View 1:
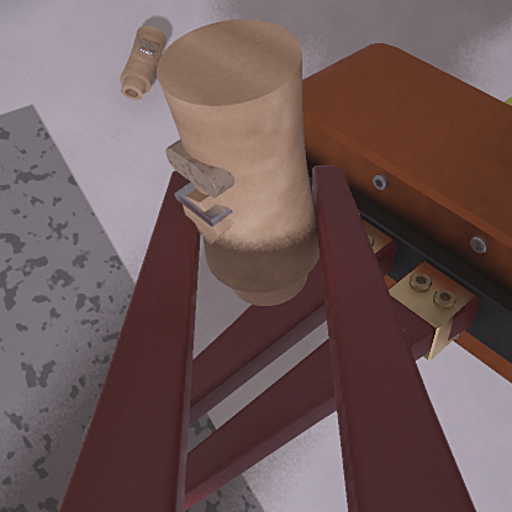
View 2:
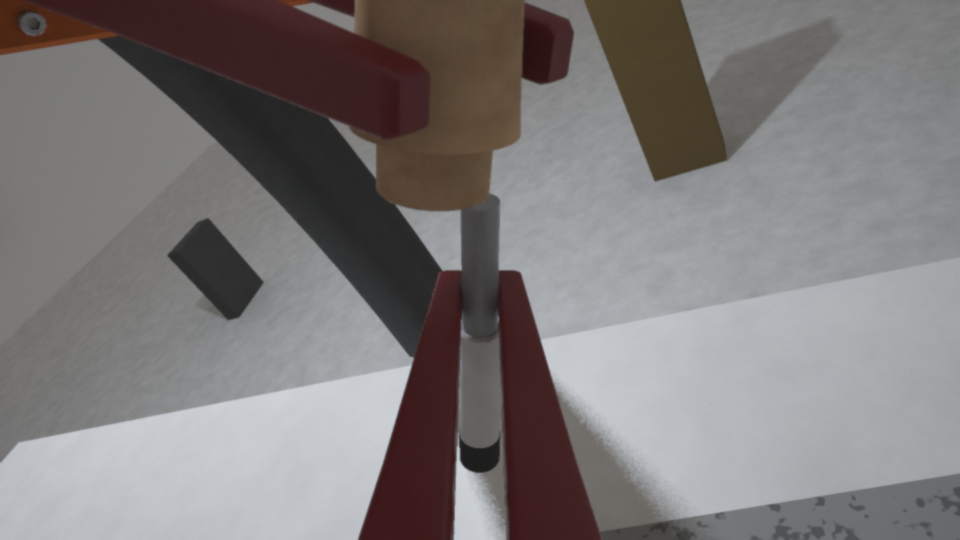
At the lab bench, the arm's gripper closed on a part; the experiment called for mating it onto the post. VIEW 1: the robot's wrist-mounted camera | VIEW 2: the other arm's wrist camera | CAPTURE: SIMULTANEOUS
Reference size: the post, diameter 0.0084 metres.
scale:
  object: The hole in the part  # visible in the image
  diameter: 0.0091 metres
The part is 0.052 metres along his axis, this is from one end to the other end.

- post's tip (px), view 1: (103, 435)
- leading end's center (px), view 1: (268, 275)
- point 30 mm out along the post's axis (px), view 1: (77, 346)
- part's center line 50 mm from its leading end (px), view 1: (231, 71)
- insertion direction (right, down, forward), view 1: [0.01, 0.73, 0.68]
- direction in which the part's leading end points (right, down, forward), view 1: [0.12, 0.72, 0.69]
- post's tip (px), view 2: (480, 201)
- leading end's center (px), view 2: (433, 190)
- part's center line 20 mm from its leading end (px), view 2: (439, 38)
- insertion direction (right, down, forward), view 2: [0.00, 0.84, 0.55]
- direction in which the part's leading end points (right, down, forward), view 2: [-0.07, 0.88, 0.47]
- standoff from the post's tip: 21.6 mm
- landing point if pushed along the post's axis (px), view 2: (438, 314)
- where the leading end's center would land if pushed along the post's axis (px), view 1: (269, 339)

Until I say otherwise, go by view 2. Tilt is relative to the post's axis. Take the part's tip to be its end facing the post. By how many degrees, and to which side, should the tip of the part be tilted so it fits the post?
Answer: 4° to the right

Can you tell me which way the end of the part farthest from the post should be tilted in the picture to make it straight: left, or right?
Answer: Left

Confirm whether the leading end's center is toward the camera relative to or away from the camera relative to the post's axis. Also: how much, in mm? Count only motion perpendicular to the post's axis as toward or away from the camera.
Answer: toward, 39.0 mm

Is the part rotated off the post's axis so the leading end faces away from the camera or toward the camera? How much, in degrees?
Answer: toward, 5°
